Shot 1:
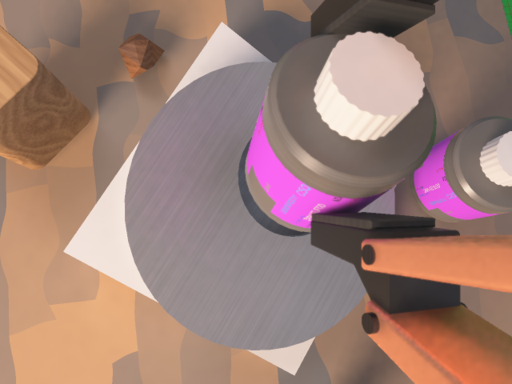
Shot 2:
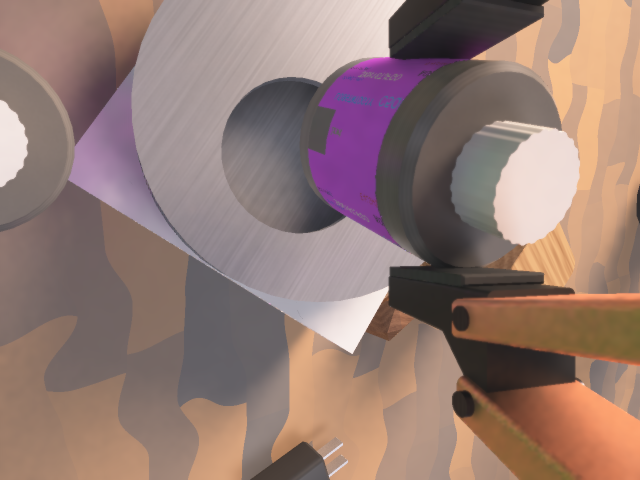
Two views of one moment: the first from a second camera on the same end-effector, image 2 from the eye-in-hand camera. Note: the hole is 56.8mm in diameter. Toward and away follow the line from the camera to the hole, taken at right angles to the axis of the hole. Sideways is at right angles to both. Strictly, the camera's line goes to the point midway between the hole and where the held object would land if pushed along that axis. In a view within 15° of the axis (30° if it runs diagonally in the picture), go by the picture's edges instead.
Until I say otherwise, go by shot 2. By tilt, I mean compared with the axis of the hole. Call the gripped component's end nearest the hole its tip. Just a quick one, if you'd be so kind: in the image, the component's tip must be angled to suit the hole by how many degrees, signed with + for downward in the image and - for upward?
+21.4°

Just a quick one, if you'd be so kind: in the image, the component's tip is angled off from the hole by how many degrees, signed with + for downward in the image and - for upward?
-21.4°

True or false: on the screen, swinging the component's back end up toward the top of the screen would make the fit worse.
False

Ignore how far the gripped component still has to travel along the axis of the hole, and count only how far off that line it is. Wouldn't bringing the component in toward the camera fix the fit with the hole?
Yes

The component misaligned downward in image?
Yes
